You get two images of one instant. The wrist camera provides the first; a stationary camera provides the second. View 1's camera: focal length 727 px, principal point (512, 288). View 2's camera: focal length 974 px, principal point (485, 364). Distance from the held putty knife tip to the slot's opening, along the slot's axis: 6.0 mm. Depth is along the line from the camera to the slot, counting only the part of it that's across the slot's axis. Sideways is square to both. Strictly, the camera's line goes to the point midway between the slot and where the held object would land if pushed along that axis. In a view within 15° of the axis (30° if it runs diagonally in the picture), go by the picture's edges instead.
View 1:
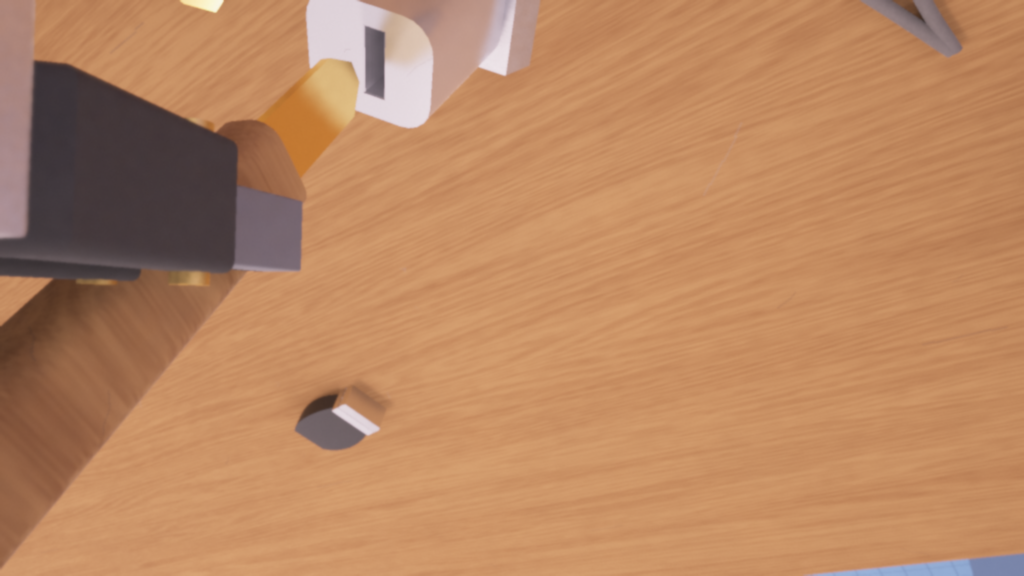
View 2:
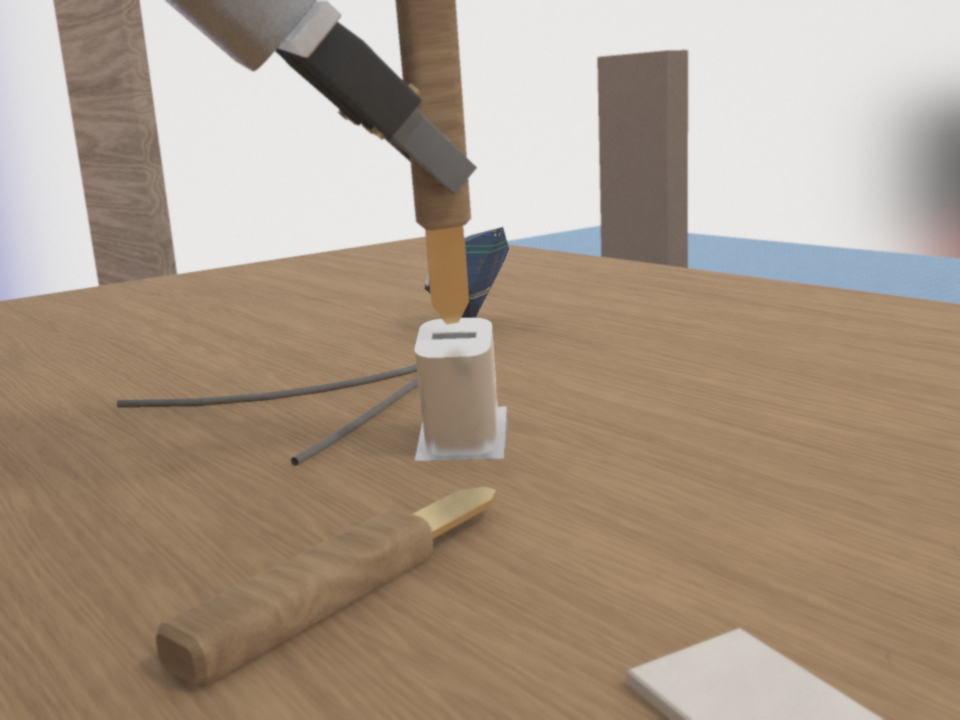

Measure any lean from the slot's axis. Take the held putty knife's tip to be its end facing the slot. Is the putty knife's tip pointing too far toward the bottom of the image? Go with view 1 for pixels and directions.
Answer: No
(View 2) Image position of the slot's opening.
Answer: (453, 335)
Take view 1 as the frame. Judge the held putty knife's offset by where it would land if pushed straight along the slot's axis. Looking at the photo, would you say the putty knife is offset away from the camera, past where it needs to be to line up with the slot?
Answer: Yes
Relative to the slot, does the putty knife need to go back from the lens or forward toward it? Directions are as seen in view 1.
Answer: Forward toward the lens, 1.2 mm.
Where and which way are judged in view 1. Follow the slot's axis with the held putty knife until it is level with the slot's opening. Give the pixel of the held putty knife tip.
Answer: (367, 61)
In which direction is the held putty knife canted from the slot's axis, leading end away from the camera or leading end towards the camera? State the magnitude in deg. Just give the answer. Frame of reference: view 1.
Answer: 4° away
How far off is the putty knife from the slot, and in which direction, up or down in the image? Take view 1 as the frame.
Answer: 1.3 mm up
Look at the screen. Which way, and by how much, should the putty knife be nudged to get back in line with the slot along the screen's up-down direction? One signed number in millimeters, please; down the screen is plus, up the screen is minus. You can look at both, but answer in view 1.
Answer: +1.3 mm
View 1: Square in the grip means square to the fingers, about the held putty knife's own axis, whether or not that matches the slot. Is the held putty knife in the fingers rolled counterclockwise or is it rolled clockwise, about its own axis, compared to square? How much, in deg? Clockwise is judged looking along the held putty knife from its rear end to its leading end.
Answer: 0°
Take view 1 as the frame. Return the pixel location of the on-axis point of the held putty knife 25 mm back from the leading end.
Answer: (301, 127)
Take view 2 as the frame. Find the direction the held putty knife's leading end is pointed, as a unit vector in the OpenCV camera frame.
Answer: [0.06, 0.93, 0.37]
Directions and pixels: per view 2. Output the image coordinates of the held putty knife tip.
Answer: (452, 323)
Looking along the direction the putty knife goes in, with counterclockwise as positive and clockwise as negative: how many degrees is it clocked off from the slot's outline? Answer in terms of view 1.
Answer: 22°
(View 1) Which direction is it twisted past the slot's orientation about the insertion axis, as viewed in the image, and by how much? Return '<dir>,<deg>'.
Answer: counterclockwise,22
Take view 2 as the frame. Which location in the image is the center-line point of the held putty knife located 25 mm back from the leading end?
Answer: (446, 259)
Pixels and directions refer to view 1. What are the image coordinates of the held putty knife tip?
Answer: (353, 72)
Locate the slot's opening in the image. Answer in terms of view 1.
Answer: (373, 63)
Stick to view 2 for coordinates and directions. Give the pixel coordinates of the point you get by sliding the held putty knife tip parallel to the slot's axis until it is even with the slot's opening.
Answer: (453, 337)
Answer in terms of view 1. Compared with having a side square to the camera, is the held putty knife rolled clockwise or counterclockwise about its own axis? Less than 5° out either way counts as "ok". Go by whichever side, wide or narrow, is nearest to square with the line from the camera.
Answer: clockwise
